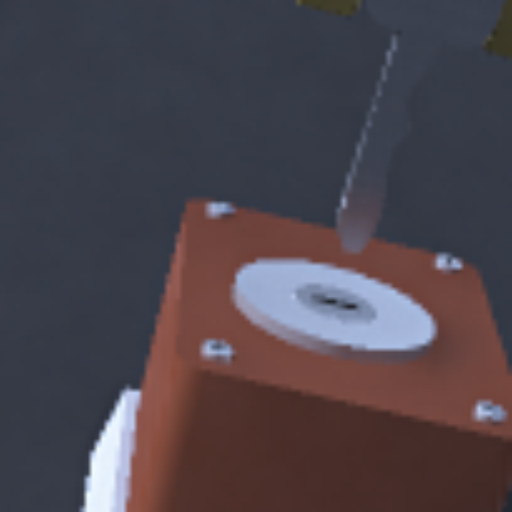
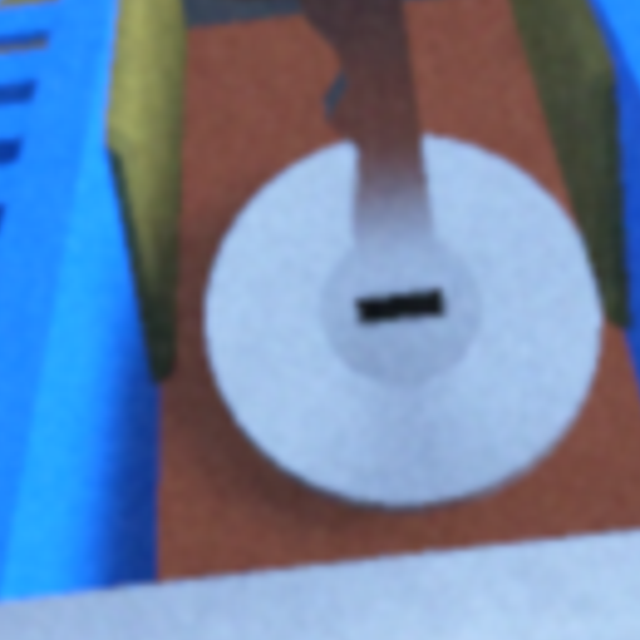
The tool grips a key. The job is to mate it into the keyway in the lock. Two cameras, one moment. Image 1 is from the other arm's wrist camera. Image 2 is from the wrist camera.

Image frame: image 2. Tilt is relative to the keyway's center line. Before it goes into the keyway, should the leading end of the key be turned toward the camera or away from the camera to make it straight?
away

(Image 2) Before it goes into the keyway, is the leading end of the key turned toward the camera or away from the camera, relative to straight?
toward

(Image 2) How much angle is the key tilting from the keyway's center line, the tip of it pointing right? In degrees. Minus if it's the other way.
2

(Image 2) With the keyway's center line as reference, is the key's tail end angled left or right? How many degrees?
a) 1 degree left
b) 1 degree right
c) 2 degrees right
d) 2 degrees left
d

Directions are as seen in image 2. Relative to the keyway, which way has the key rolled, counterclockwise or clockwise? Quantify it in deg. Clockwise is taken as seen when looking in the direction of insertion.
0 degrees
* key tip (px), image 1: x=350, y=248
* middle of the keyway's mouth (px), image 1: x=335, y=303
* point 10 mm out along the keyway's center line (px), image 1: x=353, y=239
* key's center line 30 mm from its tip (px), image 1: x=413, y=56
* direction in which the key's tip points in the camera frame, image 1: [-0.26, 0.83, 0.50]
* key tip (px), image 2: x=395, y=270
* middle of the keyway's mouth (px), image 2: x=400, y=307
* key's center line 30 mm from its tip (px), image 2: x=350, y=6
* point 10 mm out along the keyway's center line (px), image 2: x=393, y=245
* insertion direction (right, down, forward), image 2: [0.12, 0.61, 0.78]
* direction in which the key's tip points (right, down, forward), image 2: [0.16, 0.67, 0.72]
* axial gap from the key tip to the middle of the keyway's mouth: 8 mm
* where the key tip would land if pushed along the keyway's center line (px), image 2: x=401, y=319
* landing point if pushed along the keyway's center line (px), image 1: x=335, y=300

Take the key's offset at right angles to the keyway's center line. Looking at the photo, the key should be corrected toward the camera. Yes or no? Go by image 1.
Yes

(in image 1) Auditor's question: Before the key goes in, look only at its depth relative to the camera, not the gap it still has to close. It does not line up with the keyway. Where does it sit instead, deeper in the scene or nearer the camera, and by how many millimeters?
Deeper in the scene, 1 mm
